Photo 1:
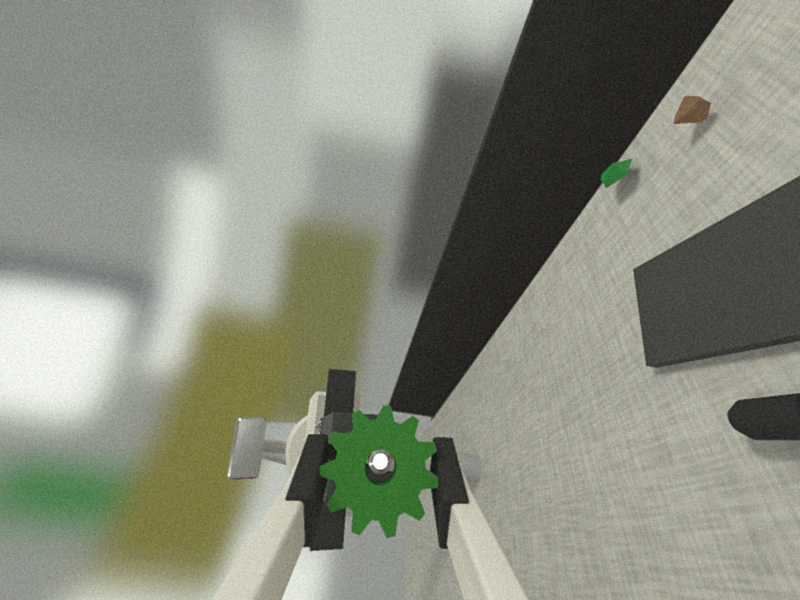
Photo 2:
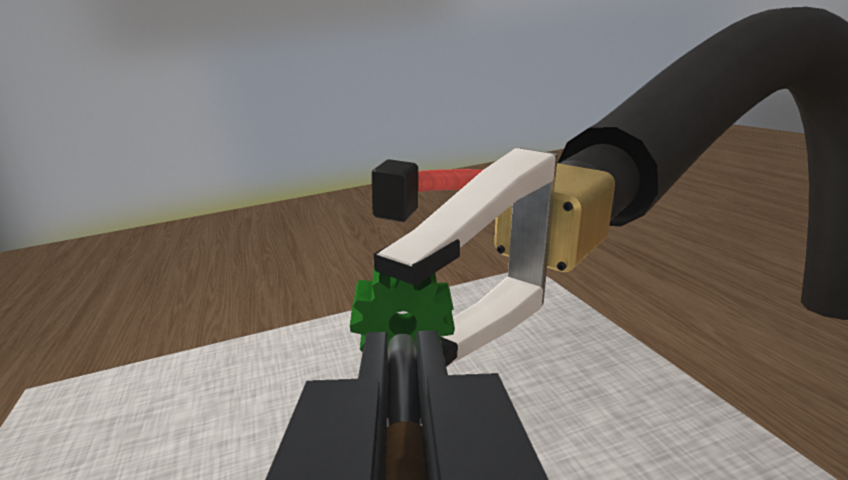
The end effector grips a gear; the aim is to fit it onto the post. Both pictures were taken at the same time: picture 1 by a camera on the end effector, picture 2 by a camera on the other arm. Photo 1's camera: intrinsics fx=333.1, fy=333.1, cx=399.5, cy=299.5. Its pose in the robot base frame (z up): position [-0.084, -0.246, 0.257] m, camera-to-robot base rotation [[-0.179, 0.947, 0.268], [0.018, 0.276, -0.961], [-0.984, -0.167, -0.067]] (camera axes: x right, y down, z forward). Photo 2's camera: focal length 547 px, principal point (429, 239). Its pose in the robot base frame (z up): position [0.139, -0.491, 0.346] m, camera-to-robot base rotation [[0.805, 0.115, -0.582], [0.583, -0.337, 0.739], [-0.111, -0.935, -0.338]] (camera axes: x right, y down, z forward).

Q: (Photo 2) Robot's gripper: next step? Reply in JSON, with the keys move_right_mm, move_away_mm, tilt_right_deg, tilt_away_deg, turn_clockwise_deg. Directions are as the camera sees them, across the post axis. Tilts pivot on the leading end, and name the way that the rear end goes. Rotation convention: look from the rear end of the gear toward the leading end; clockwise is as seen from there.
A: {"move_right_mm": -0.4, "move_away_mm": 0.1, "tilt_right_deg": 0, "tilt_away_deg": 0, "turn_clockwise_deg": 0}
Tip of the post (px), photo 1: (380, 461)
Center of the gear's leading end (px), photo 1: (380, 464)
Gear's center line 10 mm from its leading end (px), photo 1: (380, 466)
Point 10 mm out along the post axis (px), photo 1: (380, 462)
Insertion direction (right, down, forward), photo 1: [-0.05, 0.39, 0.92]
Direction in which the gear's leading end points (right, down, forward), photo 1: [-0.06, 0.39, 0.92]
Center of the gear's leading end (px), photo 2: (402, 324)
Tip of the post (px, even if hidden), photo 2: (402, 342)
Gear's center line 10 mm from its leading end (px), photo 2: (402, 310)
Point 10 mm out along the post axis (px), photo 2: (401, 327)
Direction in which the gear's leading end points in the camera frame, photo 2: [0.06, 0.39, -0.92]
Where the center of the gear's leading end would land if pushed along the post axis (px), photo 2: (403, 341)
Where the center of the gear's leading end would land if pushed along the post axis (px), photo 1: (380, 462)
